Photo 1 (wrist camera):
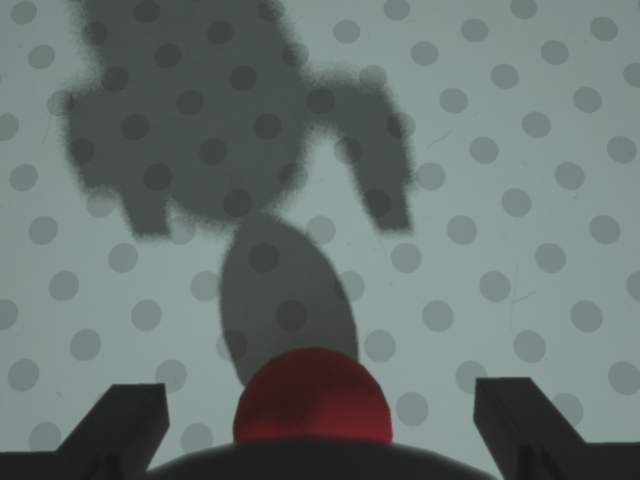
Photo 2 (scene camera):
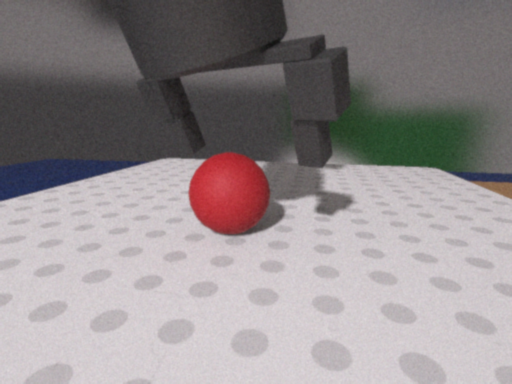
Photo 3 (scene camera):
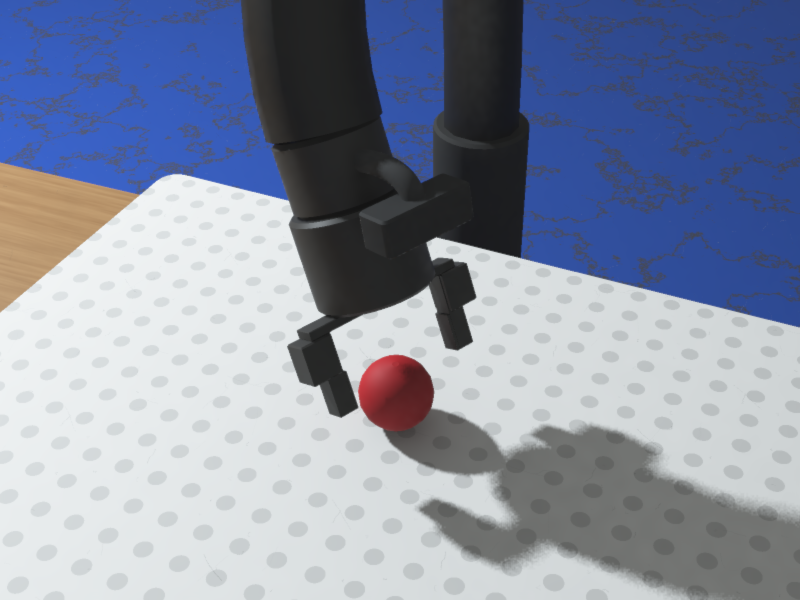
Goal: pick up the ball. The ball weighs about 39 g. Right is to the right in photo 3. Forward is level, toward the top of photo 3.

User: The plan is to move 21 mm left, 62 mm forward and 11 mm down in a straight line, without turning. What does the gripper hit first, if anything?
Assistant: Nothing
